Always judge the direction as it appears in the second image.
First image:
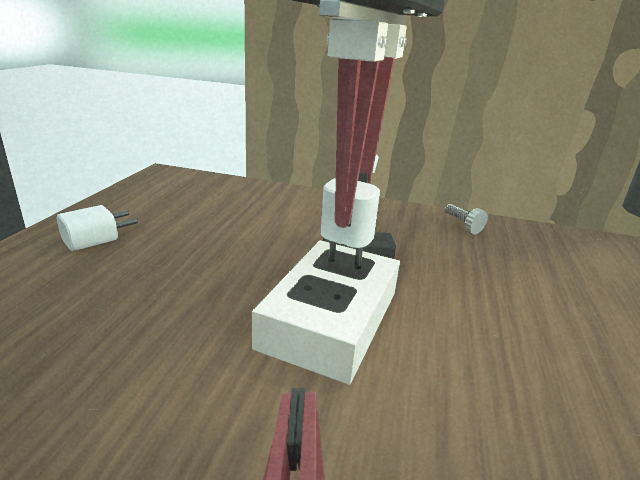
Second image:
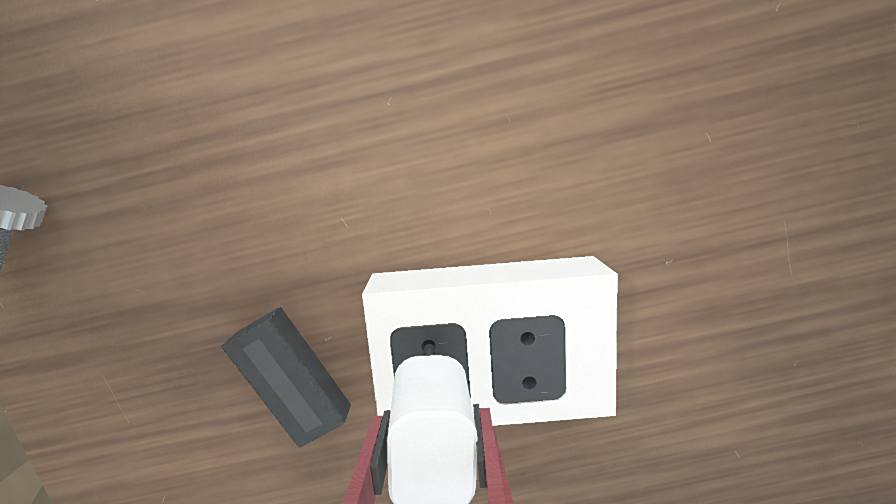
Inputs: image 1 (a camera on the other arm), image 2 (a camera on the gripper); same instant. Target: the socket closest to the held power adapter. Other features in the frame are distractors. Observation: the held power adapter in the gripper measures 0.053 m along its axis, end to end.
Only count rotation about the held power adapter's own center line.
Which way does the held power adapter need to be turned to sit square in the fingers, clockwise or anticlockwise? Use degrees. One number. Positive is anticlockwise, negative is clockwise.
5.7
